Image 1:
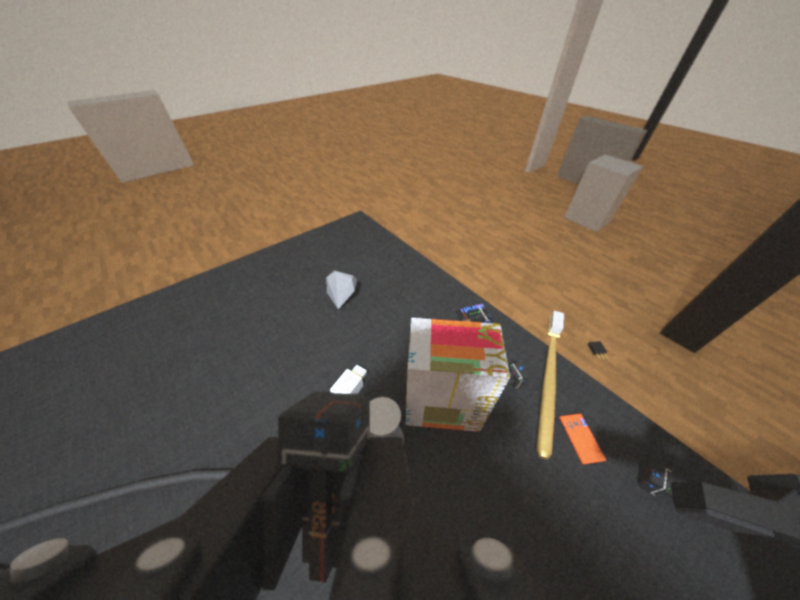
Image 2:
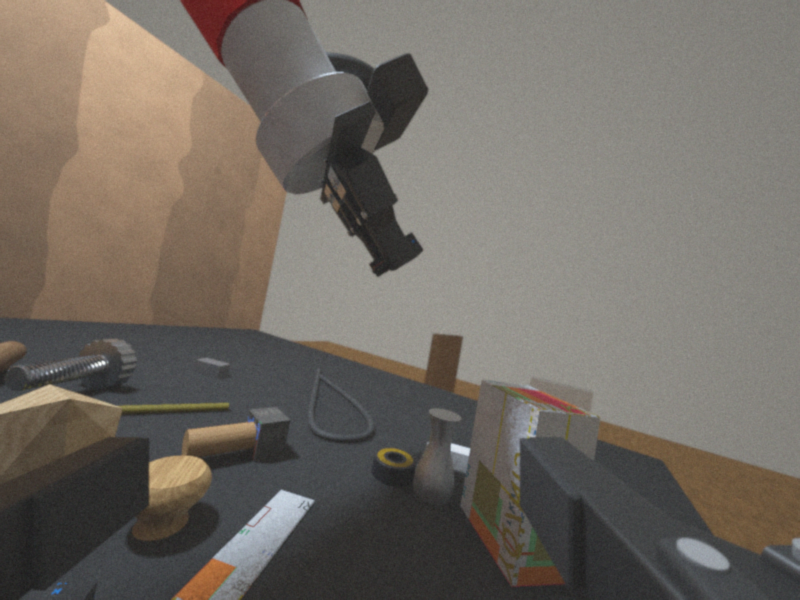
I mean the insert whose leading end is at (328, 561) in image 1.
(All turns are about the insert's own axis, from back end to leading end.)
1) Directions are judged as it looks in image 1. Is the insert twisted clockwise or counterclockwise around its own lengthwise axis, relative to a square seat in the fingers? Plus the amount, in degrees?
Clockwise, 10 degrees
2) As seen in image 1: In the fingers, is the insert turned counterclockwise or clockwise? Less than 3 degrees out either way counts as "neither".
Clockwise
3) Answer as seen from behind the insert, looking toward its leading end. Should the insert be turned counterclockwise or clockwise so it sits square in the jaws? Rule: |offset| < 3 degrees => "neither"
Counterclockwise
